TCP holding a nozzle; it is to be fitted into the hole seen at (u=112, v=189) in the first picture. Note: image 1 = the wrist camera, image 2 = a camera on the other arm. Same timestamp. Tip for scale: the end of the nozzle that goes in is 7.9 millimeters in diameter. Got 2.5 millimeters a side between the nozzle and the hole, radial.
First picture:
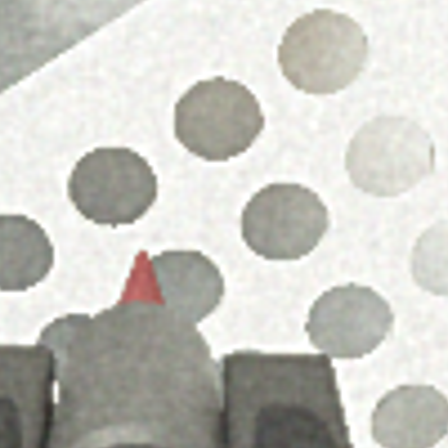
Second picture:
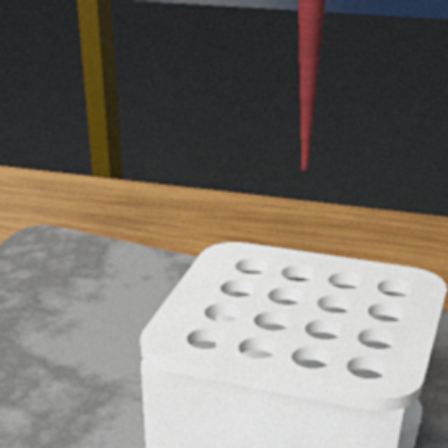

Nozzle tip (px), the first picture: [142, 256]
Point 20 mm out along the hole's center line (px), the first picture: [108, 219]
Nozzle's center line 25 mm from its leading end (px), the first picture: [140, 303]
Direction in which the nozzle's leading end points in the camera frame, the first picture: [0.00, -0.21, 0.98]
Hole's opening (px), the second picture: [311, 357]
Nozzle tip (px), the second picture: [304, 168]
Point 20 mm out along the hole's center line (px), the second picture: [316, 301]
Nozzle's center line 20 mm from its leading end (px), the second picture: [308, 93]
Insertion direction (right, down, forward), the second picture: [0.01, 0.77, 0.63]
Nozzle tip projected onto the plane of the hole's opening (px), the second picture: [291, 355]
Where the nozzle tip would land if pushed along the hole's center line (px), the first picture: [146, 159]
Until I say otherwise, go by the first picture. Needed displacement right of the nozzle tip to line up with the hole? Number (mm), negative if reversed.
-5
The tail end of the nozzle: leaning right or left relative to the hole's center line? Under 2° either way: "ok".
ok
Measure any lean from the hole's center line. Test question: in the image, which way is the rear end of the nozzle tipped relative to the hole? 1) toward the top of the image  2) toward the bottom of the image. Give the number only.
1
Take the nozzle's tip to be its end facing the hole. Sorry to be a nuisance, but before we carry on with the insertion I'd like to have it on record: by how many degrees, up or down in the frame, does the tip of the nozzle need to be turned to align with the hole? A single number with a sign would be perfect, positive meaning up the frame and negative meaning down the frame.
+2°
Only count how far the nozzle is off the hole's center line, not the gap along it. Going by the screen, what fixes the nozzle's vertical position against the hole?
Bring it lower
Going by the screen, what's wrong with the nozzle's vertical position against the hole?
It's high
